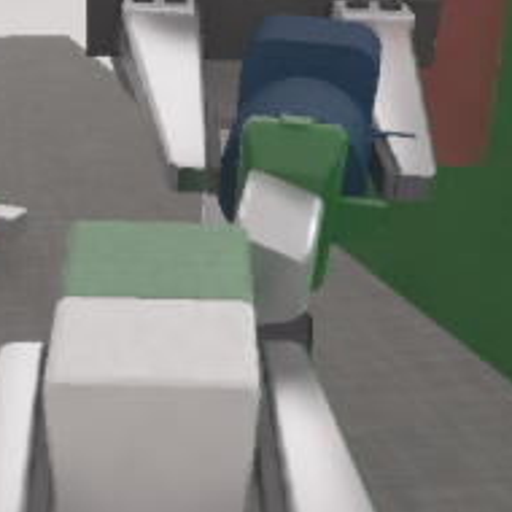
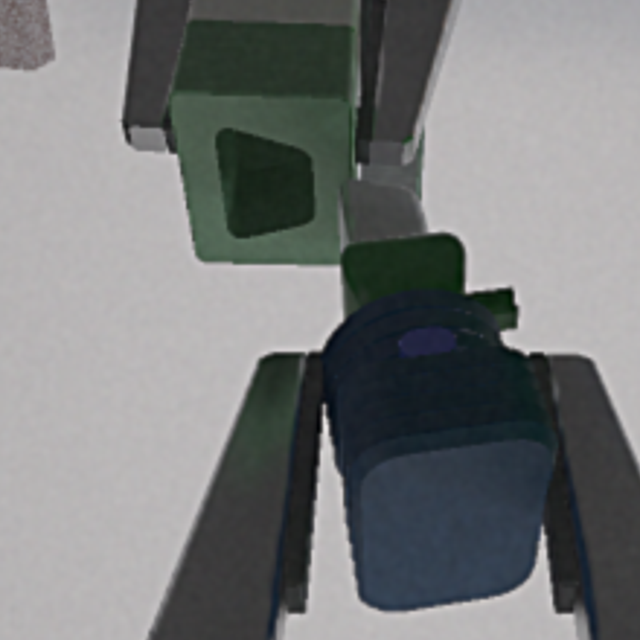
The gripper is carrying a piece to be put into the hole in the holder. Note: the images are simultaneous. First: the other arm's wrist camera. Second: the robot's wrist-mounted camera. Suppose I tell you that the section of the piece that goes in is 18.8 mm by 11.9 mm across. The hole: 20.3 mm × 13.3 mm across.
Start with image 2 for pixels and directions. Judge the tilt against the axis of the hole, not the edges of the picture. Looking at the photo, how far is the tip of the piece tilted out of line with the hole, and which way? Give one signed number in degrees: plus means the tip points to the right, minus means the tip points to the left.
-10°

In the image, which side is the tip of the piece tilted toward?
Left

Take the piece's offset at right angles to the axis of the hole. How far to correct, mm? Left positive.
16 mm

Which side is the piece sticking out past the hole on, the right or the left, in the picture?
right

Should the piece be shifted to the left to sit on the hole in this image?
Yes

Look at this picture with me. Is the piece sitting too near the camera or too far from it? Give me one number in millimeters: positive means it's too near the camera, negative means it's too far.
-3 mm

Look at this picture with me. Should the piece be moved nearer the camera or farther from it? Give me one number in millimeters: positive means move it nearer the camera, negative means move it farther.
+3 mm
